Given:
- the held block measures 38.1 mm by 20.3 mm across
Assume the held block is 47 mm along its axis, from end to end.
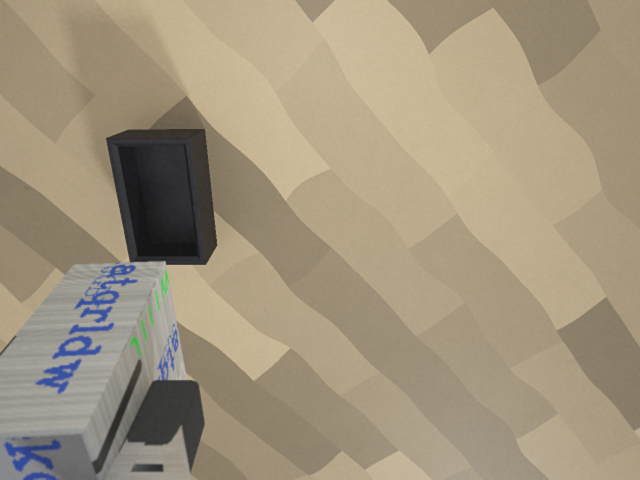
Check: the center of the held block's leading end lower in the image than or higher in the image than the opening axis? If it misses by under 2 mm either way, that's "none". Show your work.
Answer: Leading end at (136, 327), opening at (158, 205)
Gap along the axis ≈ 49.7 mm
Pushed straight in, it lands at (193, 247)
Its miss has a component of 41.9 px toward the bottom of the picture
Scale that way ≈ 2.72 px/mm
Offset = 41.9 / 2.72 = 15.4 mm
Answer: lower

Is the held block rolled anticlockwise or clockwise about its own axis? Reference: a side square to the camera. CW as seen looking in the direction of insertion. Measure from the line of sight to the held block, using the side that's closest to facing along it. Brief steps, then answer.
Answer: Across its leading end, its midline runs from (96, 329) to (175, 325)
Square to the camera, that would run from (97, 313) to (173, 340)
So it's rolled about 29° anticlockwise
Answer: anticlockwise

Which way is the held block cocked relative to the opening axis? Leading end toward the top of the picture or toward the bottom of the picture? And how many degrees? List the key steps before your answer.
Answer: Leading end at (136, 327)
30 mm back along its center line: (89, 428)
If it were straight, that would be at (71, 419)
The difference has a component of 9.7 px toward the bottom of the picture
At about 4.19 px/mm, that's 9.7 / 4.19 = 2.3 mm
Its tail end leans asin(2.3 / 30) = 4° that way, so its leading end points toward the top of the picture
Answer: up, 4 degrees

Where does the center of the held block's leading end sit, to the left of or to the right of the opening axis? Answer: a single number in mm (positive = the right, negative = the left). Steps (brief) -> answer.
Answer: Leading end at (136, 327), opening at (158, 205)
Gap along the axis ≈ 49.7 mm
Pushed straight in, it lands at (193, 247)
Its miss has a component of 29.4 px to the right
Scale that way ≈ 2.87 px/mm
Offset = 29.4 / 2.87 = 10.2 mm
Answer: 10.2

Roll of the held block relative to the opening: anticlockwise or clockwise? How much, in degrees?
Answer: 0 degrees
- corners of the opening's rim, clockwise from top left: (115, 147), (182, 147), (196, 258), (136, 257)
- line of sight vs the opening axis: 28 degrees
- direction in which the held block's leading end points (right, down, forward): [-0.07, -0.46, 0.89]
